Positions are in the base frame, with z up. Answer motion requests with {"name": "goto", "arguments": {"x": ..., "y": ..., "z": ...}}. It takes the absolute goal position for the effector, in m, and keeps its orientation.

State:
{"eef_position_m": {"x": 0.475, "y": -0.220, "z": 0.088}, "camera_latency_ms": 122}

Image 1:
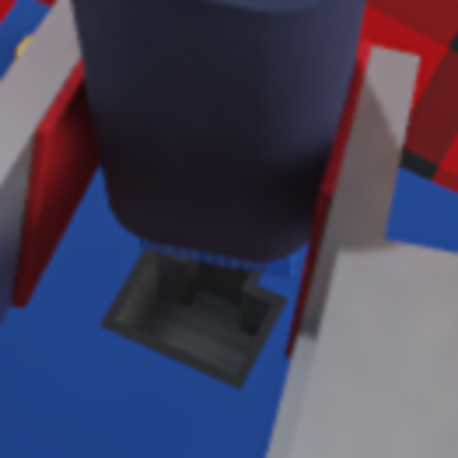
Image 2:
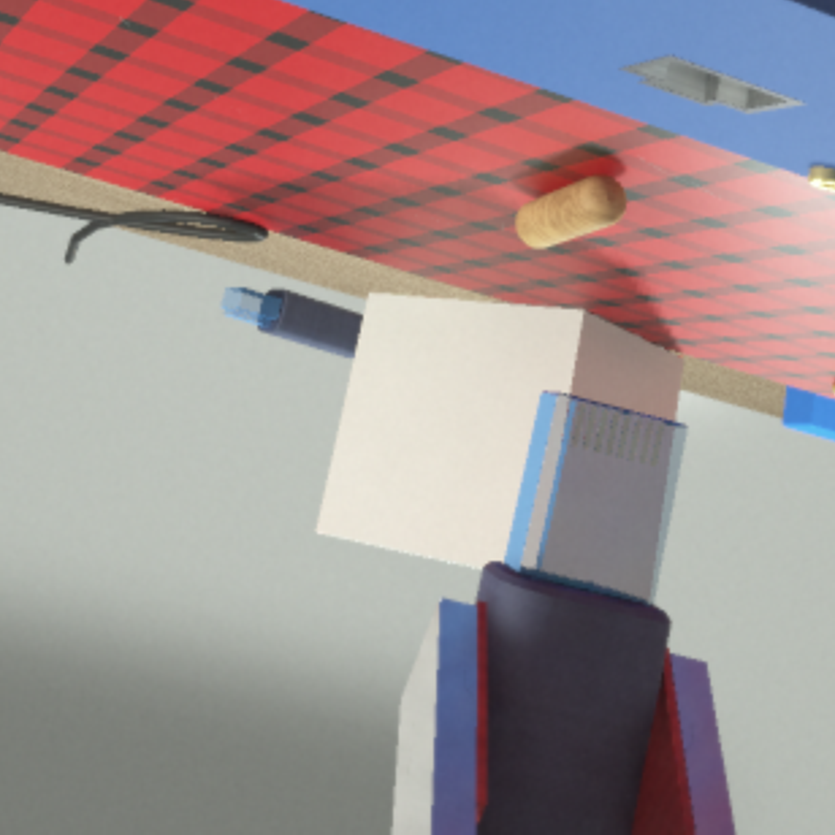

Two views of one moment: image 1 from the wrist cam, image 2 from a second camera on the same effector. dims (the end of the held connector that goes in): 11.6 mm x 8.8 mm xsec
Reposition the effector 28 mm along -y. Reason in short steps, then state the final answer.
Now at {"x": 0.475, "y": -0.220, "z": 0.088}
Move by {"x": 0.000, "y": -0.028, "z": 0.000}
x: 0.475 + 0.000 = 0.475
y: -0.220 - 0.028 = -0.248
z: 0.088 + 0.000 = 0.088
=> {"name": "goto", "arguments": {"x": 0.475, "y": -0.248, "z": 0.088}}
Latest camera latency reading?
122 ms
